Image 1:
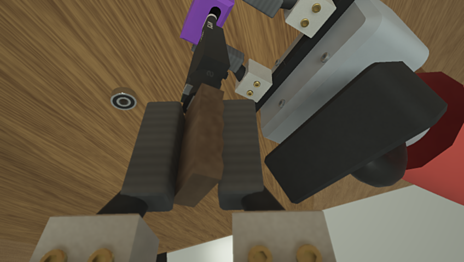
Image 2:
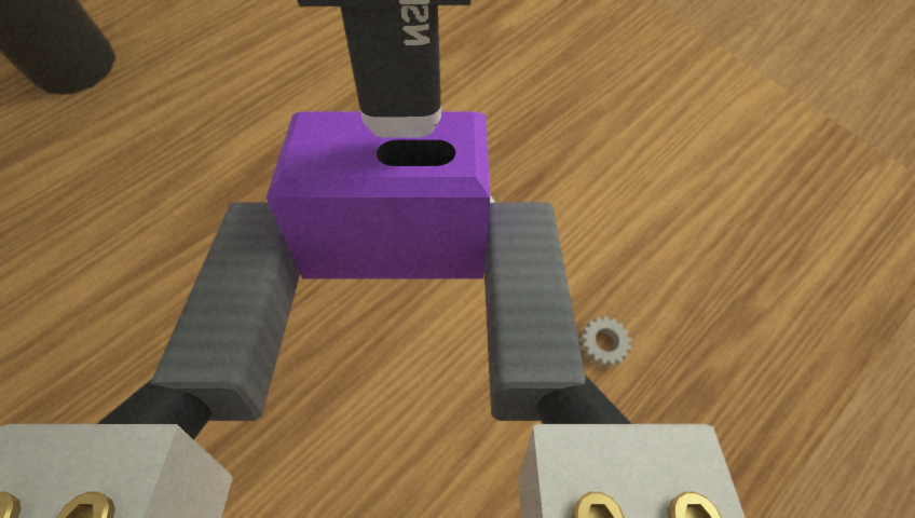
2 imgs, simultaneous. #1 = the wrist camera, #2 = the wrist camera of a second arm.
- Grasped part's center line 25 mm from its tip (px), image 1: (206, 52)
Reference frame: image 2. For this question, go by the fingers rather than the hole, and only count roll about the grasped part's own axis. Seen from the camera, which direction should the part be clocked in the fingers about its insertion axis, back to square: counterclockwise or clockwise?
counterclockwise
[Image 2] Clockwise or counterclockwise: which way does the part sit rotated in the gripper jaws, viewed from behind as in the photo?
Clockwise
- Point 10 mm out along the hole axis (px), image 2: (410, 82)
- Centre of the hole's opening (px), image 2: (416, 152)
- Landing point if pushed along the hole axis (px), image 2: (405, 147)
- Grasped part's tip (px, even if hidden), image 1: (209, 21)
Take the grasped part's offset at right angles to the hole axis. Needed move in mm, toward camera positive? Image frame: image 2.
1.1 mm
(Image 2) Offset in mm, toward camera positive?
-1.1 mm
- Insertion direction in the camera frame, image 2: [0.00, 0.60, 0.80]
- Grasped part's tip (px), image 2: (402, 127)
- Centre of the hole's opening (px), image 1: (213, 16)
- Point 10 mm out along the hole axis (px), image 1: (211, 27)
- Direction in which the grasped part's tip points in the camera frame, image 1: [-0.01, -0.76, 0.65]
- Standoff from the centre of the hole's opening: 3.2 mm
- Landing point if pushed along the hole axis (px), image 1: (210, 18)
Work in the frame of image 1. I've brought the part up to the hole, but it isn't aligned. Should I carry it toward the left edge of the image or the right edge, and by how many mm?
The right edge, 1.3 mm
